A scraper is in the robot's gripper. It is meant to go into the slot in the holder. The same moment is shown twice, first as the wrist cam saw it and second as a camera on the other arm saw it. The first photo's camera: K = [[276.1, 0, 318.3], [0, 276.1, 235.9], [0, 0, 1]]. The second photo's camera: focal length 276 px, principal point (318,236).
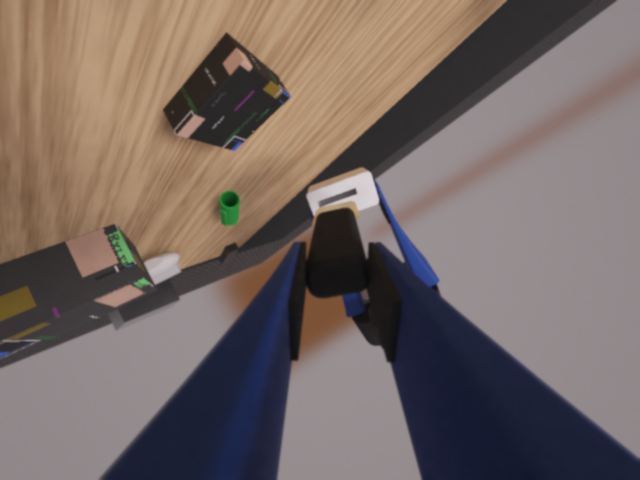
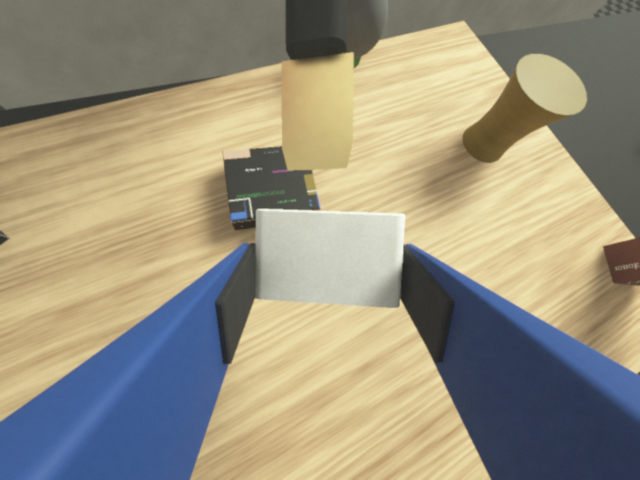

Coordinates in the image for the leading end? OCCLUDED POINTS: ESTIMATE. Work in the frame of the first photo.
(335,204)

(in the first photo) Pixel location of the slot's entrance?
(337,197)

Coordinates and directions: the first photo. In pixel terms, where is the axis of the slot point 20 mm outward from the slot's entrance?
(338,204)

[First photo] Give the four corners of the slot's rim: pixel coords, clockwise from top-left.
(316,201), (355,187), (357,194), (319,207)

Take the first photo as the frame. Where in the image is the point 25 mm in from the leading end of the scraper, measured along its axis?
(335,214)

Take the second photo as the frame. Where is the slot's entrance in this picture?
(321,212)

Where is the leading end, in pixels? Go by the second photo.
(316,169)

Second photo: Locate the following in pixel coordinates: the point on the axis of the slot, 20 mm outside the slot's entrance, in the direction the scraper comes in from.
(323,155)

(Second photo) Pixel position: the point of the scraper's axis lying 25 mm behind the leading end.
(316,96)

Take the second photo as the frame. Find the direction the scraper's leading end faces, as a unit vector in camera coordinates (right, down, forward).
[0.00, 1.00, 0.06]

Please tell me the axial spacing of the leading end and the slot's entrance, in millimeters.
14.8

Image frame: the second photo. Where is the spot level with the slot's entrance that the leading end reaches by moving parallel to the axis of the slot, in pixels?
(315,211)

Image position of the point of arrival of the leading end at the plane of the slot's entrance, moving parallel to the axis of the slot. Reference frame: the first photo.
(334,199)

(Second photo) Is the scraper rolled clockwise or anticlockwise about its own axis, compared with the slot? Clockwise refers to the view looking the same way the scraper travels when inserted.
Clockwise

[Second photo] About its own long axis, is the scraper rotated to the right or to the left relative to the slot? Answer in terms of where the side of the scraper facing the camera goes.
Left

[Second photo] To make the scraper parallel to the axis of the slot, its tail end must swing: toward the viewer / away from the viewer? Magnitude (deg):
0.3 degrees toward

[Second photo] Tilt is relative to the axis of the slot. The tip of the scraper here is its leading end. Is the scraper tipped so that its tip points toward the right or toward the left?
Its tip points toward the right.

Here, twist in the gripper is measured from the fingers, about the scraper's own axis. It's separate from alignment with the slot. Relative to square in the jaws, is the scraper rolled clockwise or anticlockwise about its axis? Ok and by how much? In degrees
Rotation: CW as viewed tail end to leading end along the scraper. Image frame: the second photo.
13.5 degrees anticlockwise

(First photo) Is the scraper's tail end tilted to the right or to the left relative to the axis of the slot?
Left
